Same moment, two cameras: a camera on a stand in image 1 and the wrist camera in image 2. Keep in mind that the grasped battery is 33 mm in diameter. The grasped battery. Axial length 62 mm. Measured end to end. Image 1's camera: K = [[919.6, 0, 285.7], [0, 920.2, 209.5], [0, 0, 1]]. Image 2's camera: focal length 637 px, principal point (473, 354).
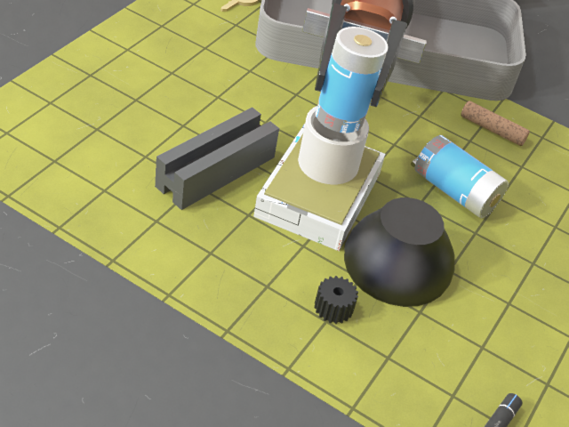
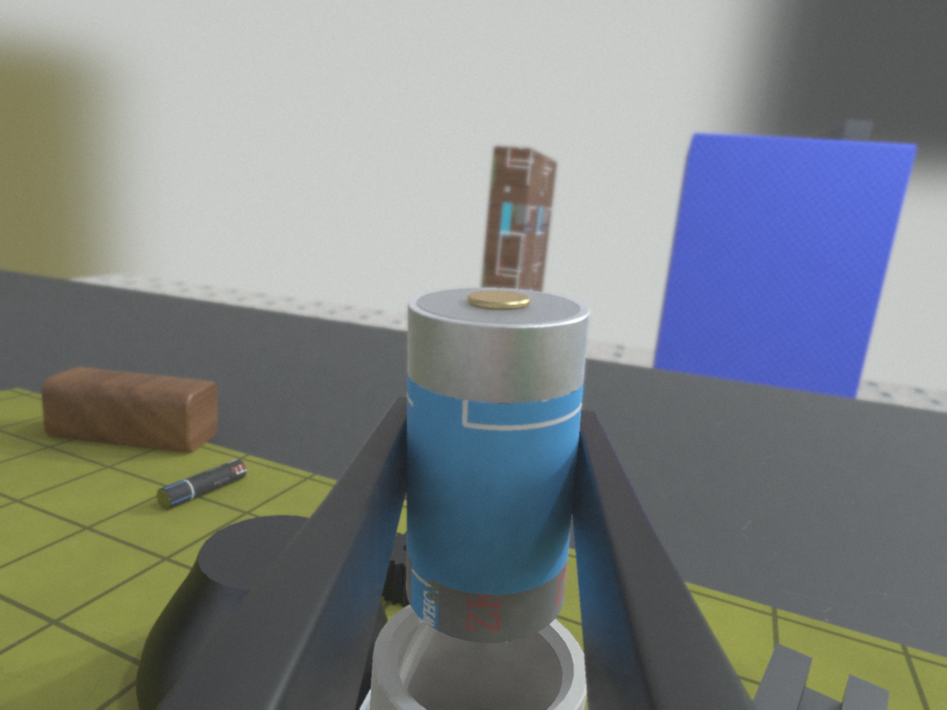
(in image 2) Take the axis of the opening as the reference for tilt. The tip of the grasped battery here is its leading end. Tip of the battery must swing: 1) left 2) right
1
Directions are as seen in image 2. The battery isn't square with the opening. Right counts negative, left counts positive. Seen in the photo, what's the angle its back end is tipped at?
3°
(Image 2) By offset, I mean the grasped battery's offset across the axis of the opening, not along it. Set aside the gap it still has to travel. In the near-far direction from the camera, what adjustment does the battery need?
Move it nearer the camera.
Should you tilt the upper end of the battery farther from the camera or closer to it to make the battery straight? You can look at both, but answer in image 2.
farther
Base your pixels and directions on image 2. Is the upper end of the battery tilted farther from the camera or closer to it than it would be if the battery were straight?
closer
